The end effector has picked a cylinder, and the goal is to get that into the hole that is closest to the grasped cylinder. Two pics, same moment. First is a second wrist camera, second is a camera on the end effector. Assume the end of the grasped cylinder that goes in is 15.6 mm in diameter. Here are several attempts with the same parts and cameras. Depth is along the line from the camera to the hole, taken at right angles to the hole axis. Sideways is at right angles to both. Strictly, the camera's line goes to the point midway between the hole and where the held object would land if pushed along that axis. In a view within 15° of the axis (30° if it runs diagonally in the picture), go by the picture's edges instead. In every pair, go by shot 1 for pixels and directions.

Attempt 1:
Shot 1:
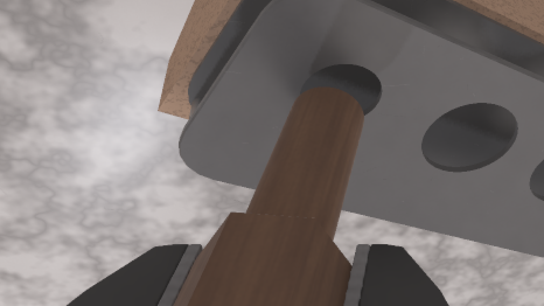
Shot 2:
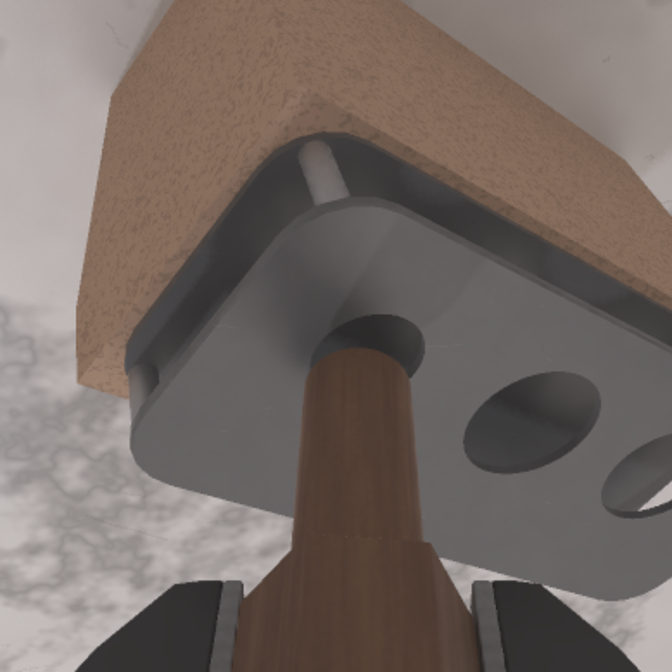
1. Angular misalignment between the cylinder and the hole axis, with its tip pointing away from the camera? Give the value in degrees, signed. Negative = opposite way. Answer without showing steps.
+8.5

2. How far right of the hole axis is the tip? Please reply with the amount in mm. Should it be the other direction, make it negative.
-2.9

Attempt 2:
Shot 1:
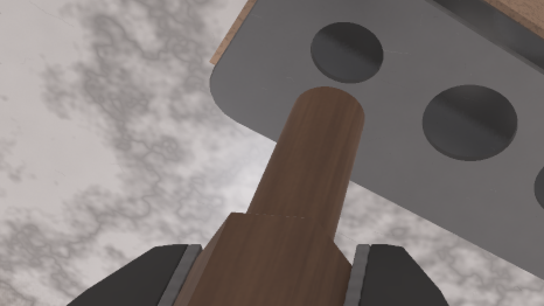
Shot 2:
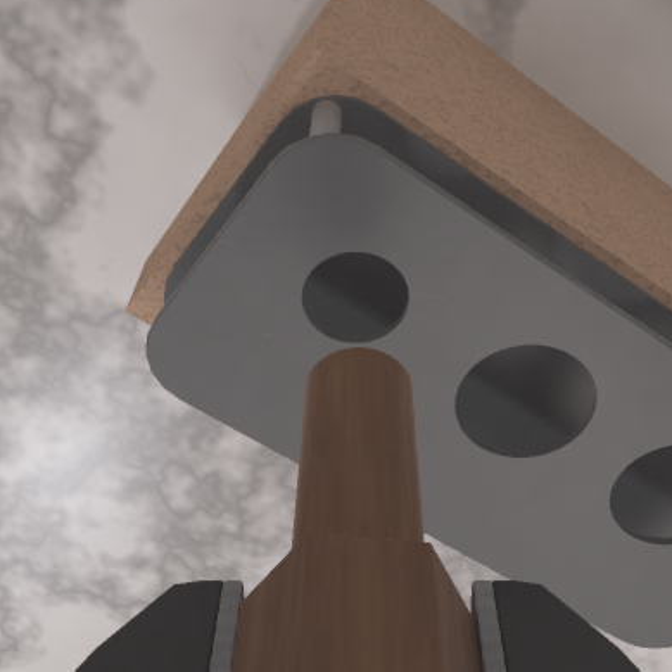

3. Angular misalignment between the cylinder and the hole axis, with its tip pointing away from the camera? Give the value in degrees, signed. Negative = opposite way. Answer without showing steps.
-0.1

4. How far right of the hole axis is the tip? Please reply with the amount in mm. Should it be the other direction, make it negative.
+0.8

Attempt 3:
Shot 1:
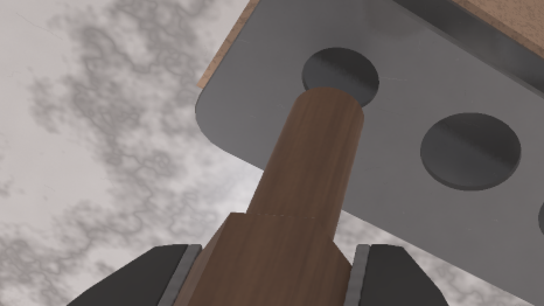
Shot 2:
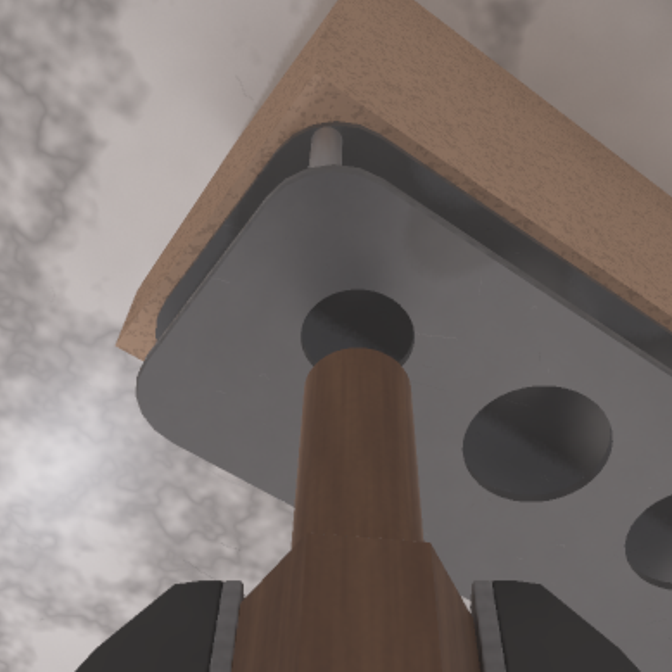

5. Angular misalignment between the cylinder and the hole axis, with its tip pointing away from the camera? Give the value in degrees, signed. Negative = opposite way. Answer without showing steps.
0.0

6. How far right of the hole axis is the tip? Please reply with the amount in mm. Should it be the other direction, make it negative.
0.0

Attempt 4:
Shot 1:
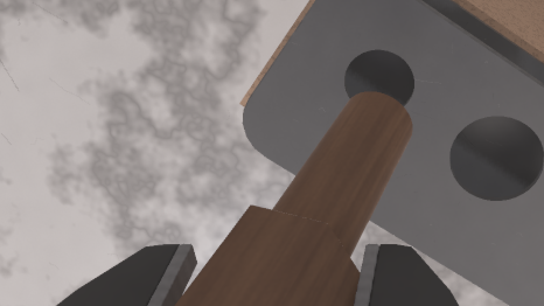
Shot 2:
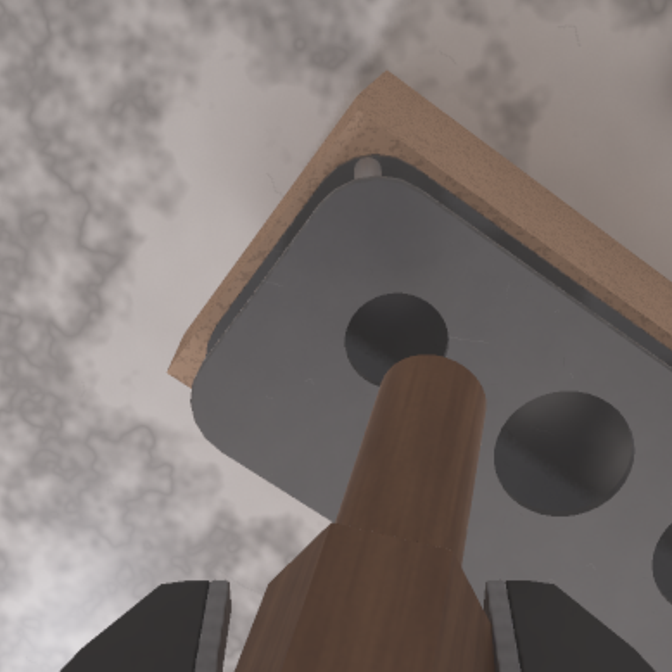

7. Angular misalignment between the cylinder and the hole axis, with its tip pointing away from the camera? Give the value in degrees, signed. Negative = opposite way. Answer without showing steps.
-13.8

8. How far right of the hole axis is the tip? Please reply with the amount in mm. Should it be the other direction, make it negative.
+3.1

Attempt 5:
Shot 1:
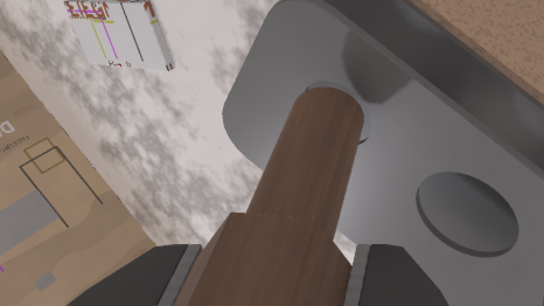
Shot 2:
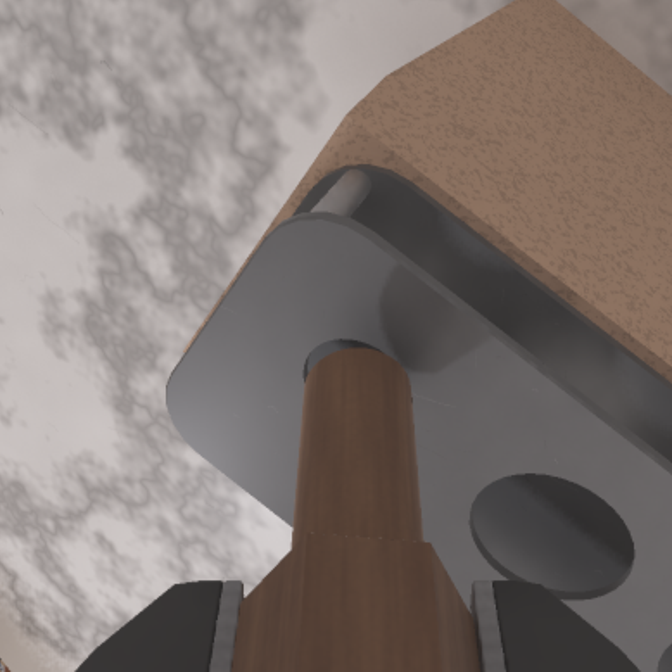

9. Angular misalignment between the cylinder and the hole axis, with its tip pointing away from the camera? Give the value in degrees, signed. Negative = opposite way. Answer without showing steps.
+14.1

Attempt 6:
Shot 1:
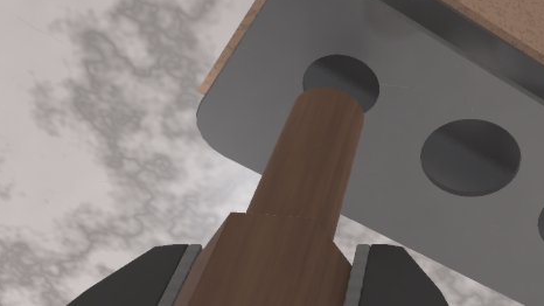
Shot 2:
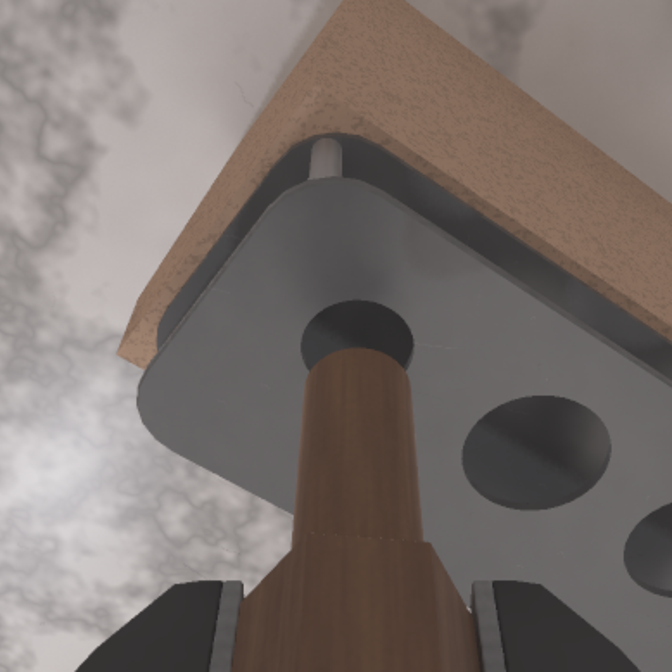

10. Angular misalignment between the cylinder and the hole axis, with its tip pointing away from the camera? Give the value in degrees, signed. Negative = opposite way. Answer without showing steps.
0.0

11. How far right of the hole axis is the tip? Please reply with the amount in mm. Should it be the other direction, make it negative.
-0.6
